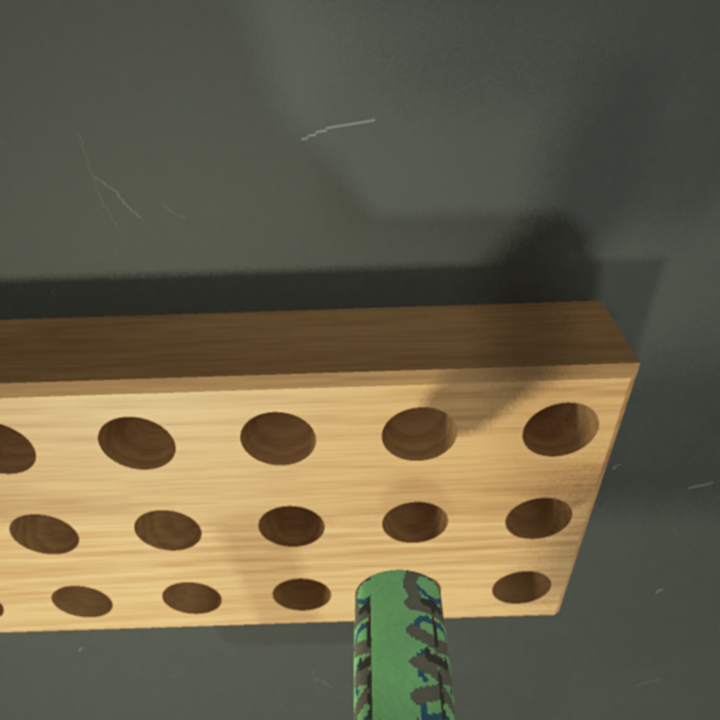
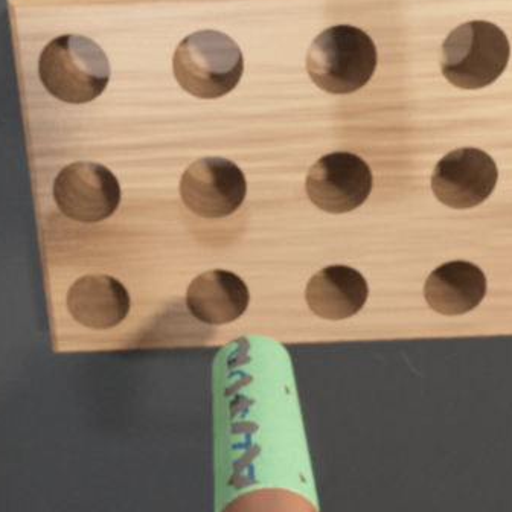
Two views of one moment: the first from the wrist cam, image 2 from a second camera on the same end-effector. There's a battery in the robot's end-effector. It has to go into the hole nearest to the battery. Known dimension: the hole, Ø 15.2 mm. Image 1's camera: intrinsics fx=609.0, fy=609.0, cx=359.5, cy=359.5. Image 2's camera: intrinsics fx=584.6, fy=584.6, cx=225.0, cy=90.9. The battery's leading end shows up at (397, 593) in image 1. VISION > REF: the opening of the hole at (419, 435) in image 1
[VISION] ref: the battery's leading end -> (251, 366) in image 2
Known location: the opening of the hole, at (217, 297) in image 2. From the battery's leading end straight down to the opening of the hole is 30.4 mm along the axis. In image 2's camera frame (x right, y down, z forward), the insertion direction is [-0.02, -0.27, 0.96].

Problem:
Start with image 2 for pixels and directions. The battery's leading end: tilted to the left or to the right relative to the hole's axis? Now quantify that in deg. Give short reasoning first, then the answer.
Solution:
Leading end at (251, 366)
20 mm back along its center line: (261, 465)
If it were straight, that would be at (259, 461)
The difference has a component of 2.4 px to the right
At about 6.66 px/mm, that's 2.4 / 6.66 = 0.4 mm
Its rear end leans asin(0.4 / 20) = 1° that way, so its leading end points to the left
Final answer: left, 1°
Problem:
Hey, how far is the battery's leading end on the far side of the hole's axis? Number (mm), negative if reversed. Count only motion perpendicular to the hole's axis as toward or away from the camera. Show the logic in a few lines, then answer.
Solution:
Image 2: leading end at (251, 366), hole at (217, 297)
Image 1: leading end at (397, 593), hole at (419, 435)
Let g be the gap along the axis, d the offset away from image 2's camera, and s the offset to the right in image 2
s ≈ 6.4 mm
In image 2 it looks 11.9 mm out along the axis: 0.57 g + 0.82 d - 0.03 s = 11.9
In image 1 it looks 25.5 mm out along the axis: 0.71 g - 0.7 d - 0.09 s = 25.5
Solving: g = 30.4 mm, d = -6.4 mm
Final answer: -6.4
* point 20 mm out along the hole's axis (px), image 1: (430, 517)
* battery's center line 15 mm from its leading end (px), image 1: (402, 685)
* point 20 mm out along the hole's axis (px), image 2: (217, 357)
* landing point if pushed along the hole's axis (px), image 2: (243, 272)
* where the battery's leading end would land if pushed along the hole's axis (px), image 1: (387, 458)
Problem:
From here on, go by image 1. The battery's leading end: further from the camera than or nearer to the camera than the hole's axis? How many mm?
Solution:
further, 5.8 mm
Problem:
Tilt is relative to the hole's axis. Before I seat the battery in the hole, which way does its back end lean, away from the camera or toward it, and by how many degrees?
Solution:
Toward the camera, by 2 degrees.
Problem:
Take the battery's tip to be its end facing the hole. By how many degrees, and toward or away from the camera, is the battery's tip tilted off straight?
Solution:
2 degrees, away from the camera.
